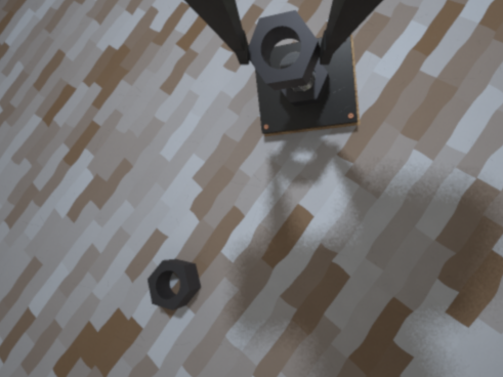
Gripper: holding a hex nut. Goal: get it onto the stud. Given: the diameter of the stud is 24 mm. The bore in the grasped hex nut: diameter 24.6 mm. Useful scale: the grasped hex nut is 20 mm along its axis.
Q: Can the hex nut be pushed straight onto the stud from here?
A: Yes. It's lined up and straight, so push it straight on.
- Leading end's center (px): (288, 58)
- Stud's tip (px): (294, 67)
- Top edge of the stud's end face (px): (294, 52)
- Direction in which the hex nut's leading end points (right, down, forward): [0.22, -0.09, 0.97]
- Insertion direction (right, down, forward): [0.23, -0.09, 0.97]
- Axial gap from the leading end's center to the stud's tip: 22.0 mm
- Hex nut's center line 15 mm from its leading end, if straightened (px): (282, 50)
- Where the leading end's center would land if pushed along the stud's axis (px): (294, 67)
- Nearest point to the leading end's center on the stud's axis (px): (287, 58)
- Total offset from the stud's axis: 0.1 mm
